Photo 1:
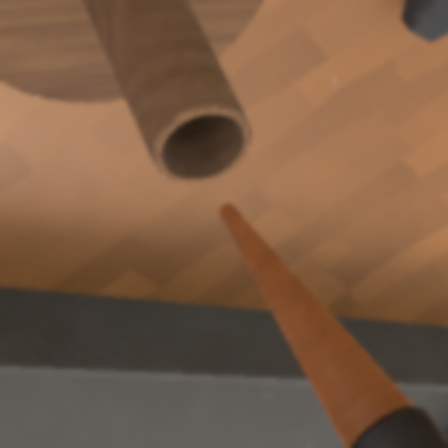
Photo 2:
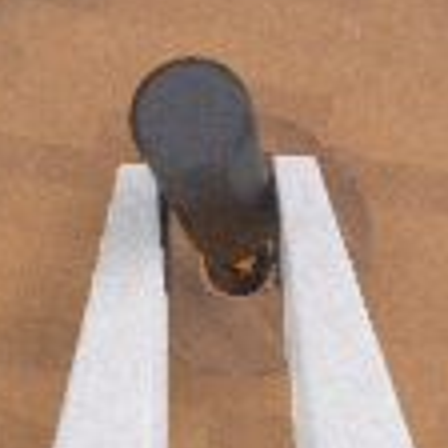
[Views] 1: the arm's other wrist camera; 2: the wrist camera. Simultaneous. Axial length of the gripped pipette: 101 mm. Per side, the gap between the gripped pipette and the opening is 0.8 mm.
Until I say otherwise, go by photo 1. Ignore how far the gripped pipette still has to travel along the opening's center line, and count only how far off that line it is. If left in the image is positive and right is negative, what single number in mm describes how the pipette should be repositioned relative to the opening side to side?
-1 mm

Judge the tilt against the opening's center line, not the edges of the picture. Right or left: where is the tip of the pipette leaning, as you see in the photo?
left

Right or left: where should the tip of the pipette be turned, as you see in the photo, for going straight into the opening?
right

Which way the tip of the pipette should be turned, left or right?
It should be turned to the right.

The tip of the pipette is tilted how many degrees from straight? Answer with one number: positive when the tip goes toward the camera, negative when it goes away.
+9°
